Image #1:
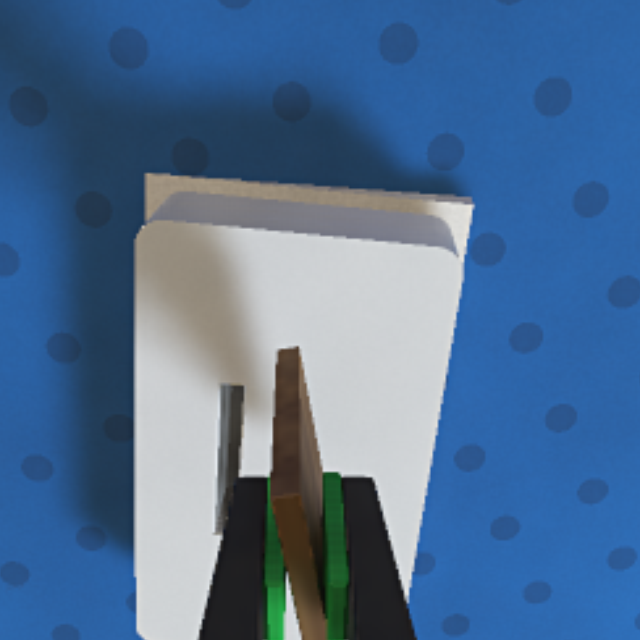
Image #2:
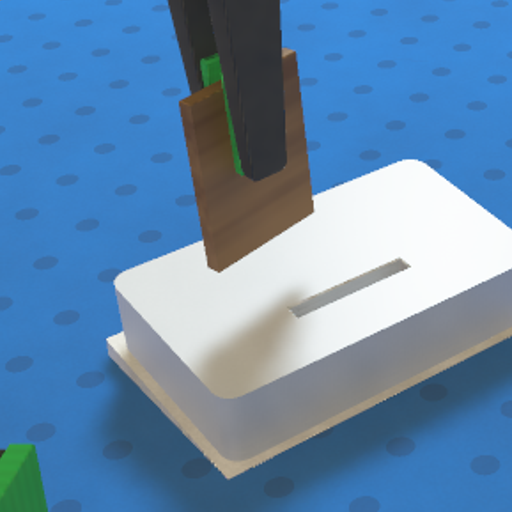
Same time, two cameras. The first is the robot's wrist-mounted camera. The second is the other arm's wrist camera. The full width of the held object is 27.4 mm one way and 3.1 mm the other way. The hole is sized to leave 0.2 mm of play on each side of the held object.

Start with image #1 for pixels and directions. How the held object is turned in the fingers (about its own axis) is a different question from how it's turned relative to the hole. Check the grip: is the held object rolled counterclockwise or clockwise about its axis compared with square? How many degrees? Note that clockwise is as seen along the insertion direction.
Counterclockwise, 10°
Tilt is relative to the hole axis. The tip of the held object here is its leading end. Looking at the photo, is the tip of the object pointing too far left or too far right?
It's pointing too far left.
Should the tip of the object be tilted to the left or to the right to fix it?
The tip should be tilted to the right.
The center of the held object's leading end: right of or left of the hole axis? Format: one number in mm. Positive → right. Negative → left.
+10.5
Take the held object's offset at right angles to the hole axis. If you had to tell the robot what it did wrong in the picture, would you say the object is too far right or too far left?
I'd say it's too far right.
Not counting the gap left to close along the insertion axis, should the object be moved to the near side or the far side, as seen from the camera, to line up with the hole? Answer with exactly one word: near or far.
far
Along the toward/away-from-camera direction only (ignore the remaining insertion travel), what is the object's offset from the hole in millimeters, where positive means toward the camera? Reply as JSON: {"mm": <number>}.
{"mm": 14.1}
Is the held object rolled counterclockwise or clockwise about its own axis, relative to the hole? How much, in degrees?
Counterclockwise, 15°
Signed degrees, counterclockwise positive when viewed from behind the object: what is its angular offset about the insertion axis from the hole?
+15
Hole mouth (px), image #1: (228, 463)
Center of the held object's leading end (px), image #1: (304, 433)
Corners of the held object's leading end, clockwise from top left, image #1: (276, 349), (299, 345), (330, 510), (310, 513)
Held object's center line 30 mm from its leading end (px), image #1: (307, 561)
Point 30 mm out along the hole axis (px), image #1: (196, 579)
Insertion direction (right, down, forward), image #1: [0.07, -0.45, 0.89]
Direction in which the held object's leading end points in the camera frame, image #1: [0.00, -0.46, 0.89]
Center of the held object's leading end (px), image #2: (262, 239)
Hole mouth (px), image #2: (350, 286)
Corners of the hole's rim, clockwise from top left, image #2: (288, 307), (399, 258), (409, 266), (298, 316)
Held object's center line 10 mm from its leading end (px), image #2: (256, 198)
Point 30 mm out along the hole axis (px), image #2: (344, 166)
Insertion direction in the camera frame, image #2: [-0.05, 0.75, 0.66]
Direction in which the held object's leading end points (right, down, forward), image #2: [0.00, 0.79, 0.61]
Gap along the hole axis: 10.6 mm
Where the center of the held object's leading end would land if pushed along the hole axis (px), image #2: (267, 280)
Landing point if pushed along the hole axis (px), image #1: (309, 400)
